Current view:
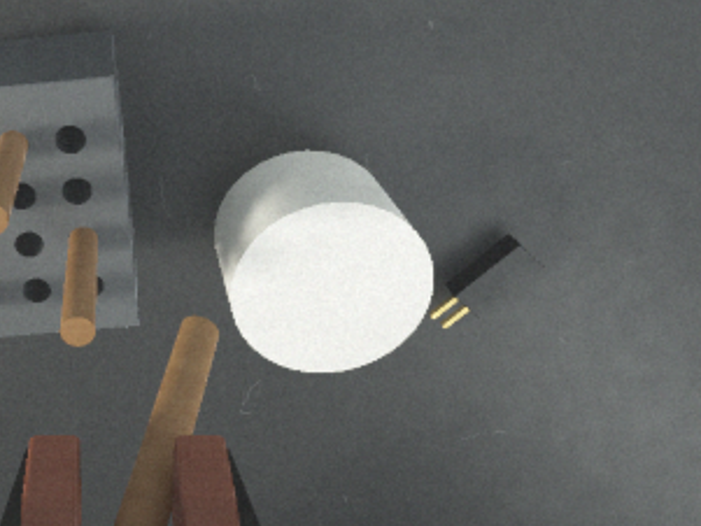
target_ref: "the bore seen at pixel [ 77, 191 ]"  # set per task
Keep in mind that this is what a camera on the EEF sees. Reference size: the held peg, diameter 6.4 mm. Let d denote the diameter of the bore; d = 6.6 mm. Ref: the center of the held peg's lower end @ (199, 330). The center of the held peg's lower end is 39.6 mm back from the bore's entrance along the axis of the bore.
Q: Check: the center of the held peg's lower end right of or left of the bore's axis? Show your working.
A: Tip at (199, 330), bore at (77, 191)
Gap along the axis ≈ 39.6 mm
Pushed straight in, it lands at (178, 212)
Its miss has a component of 99.9 px right
Scale that way ≈ 4.59 px/mm
Offset = 99.9 / 4.59 = 21.8 mm
Answer: Right
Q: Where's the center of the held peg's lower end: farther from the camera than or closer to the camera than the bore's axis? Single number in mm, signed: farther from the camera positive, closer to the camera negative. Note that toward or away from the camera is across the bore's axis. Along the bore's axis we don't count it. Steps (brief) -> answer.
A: Tip at (199, 330), bore at (77, 191)
Gap along the axis ≈ 39.6 mm
Pushed straight in, it lands at (178, 212)
Its miss has a component of 25.9 px farther from the camera
Scale that way ≈ 4.07 px/mm
Offset = 25.9 / 4.07 = 6.4 mm
Answer: 6.4
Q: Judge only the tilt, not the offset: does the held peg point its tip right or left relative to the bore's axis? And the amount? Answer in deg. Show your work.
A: Tip at (199, 330)
30 mm back along its center line: (149, 498)
If it were straight, that would be at (228, 485)
The difference has a component of 78.2 px left
At about 7.76 px/mm, that's 78.2 / 7.76 = 10.1 mm
Its back end leans asin(10.1 / 30) = 20° that way, so its tip points right
Answer: 20° right
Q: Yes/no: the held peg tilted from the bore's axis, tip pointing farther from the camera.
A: No
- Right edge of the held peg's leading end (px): (219, 334)
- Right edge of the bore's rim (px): (92, 190)
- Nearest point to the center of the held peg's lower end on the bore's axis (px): (66, 304)
